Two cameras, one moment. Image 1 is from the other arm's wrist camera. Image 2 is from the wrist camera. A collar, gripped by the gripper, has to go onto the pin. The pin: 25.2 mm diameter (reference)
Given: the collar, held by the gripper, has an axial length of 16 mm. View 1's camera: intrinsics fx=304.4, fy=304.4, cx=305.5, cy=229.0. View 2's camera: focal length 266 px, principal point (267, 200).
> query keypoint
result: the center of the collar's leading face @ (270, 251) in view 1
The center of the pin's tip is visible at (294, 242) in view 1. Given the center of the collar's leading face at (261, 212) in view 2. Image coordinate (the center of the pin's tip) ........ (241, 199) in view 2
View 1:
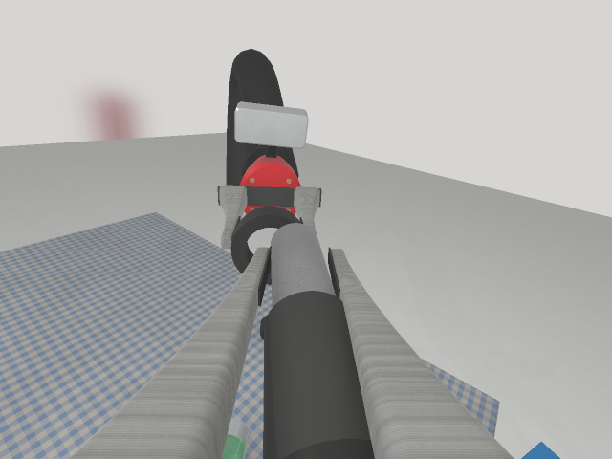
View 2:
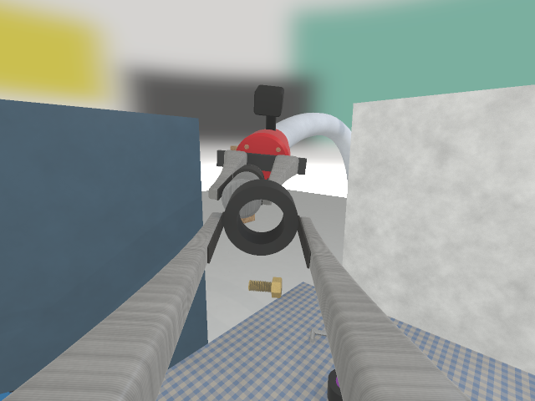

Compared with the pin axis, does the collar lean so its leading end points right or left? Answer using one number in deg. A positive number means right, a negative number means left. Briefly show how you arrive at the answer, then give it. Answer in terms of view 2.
Leading end at (261, 212)
10 mm back along its center line: (261, 218)
If it were straight, that would be at (261, 216)
The difference has a component of 0.4 px left
At about 1.73 px/mm, that's 0.4 / 1.73 = 0.2 mm
Its back end leans asin(0.2 / 10) = 1° that way, so its leading end points right
So: 1
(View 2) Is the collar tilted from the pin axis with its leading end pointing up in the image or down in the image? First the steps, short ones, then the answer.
Leading end at (261, 212)
10 mm back along its center line: (261, 218)
If it were straight, that would be at (261, 216)
The difference has a component of 2.2 px down in the image
At about 1.68 px/mm, that's 2.2 / 1.68 = 1.3 mm
Its back end leans asin(1.3 / 10) = 7° that way, so its leading end points up in the image
So: up
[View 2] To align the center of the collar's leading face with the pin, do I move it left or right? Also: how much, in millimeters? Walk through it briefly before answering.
Leading end at (261, 212), pin at (241, 199)
Gap along the axis ≈ 2.9 mm
Pushed straight on, it lands at (261, 211)
Its miss has a component of 19.7 px right
Scale that way ≈ 1.61 px/mm
Offset = 19.7 / 1.61 = 12.2 mm
So: 12.2 mm left
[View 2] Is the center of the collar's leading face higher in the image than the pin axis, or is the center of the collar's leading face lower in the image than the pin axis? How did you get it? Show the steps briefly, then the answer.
Leading end at (261, 212), pin at (241, 199)
Gap along the axis ≈ 2.9 mm
Pushed straight on, it lands at (261, 211)
Its miss has a component of 11.7 px down in the image
Scale that way ≈ 1.58 px/mm
Offset = 11.7 / 1.58 = 7.4 mm
So: lower
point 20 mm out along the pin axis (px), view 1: (291, 225)
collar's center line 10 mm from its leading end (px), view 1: (270, 244)
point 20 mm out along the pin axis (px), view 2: (238, 206)
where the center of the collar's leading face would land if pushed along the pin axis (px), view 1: (270, 253)
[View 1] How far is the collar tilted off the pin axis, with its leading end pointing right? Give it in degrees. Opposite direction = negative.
0
